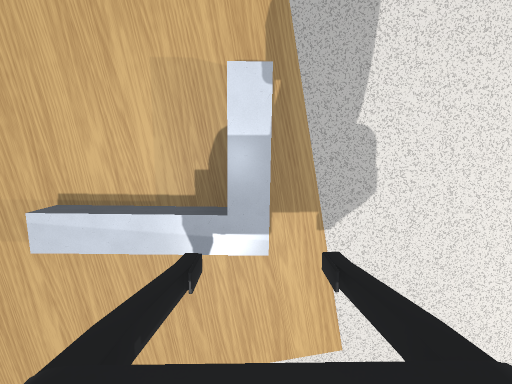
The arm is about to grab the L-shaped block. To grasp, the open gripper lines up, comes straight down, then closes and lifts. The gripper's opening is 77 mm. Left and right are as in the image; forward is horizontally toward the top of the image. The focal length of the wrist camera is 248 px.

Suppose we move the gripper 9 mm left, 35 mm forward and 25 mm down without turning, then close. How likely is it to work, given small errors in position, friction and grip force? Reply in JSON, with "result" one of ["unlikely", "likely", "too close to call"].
{"result": "too close to call"}
